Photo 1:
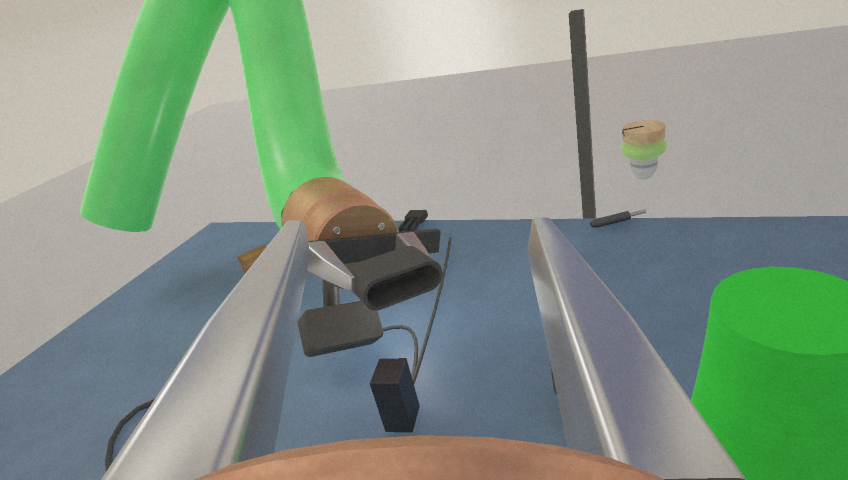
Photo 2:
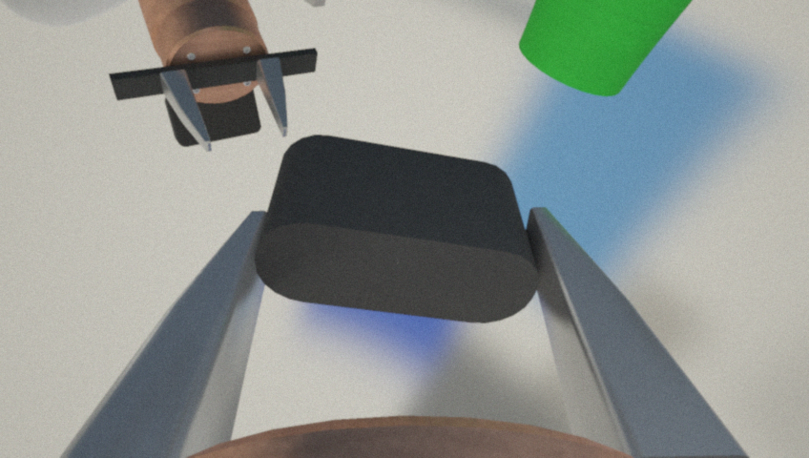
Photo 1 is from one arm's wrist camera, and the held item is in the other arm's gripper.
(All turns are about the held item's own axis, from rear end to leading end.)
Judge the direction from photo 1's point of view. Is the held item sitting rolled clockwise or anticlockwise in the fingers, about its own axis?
anticlockwise

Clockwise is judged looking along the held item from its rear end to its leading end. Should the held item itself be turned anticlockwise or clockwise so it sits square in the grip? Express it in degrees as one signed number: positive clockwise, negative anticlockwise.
-12

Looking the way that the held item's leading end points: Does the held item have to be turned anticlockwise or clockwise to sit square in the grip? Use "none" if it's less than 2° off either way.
anticlockwise

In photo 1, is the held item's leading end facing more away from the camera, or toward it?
toward

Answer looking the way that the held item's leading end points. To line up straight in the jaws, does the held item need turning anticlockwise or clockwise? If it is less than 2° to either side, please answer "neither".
anticlockwise
